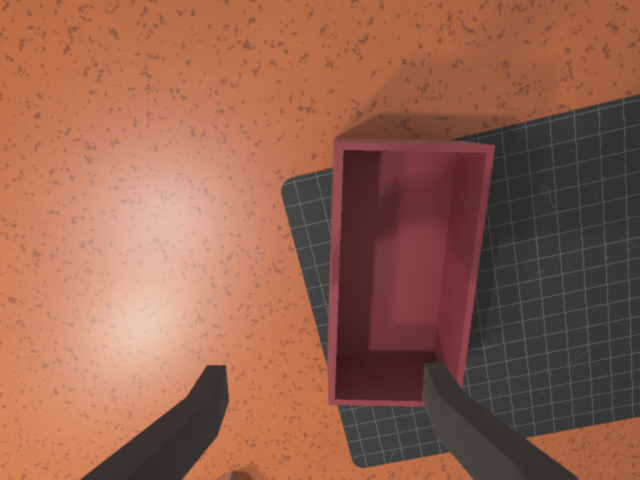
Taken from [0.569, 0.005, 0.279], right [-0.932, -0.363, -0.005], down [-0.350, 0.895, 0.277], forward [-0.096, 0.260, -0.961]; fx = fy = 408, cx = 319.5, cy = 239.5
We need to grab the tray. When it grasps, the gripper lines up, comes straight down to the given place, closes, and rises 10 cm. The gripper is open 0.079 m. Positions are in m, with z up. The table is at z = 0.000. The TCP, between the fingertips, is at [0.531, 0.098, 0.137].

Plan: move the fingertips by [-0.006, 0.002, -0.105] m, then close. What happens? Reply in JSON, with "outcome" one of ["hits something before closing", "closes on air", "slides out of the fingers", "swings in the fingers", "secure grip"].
{"outcome": "secure grip"}

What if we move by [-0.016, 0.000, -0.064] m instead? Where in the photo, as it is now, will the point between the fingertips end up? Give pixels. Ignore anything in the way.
[350, 321]

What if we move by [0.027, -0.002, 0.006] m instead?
[261, 365]
